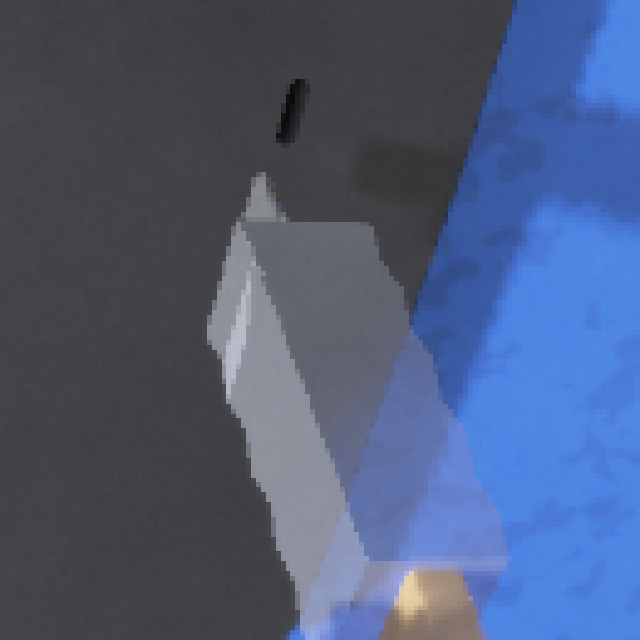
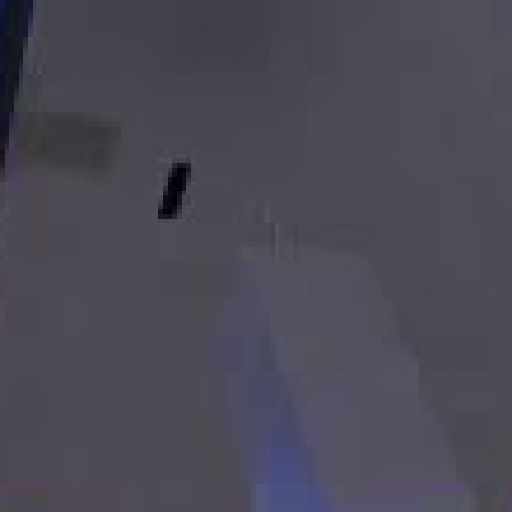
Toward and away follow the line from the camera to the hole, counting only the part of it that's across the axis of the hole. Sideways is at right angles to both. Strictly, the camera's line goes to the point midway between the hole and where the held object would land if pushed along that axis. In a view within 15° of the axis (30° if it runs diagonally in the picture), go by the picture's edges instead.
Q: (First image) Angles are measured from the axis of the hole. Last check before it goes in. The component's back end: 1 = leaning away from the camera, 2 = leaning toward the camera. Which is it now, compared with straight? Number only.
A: 1

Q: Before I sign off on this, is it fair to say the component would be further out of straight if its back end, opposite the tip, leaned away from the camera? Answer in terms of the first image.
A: Yes

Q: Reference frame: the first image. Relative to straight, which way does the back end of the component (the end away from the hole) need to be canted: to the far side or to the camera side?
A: Camera side

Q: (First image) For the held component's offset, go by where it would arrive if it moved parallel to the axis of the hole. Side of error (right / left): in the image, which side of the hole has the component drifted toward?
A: Left

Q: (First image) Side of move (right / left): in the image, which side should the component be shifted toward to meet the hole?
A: Right

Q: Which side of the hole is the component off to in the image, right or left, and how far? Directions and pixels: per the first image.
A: Left, 4.6 mm
